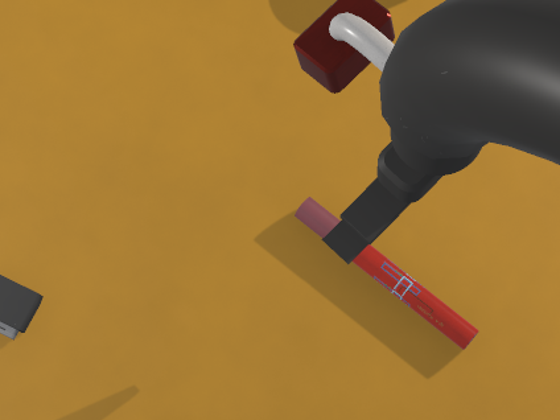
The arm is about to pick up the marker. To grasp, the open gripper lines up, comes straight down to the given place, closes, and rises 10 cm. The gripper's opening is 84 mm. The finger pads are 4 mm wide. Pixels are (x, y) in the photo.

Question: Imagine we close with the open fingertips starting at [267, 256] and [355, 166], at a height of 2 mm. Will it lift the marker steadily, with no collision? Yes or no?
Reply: Yes
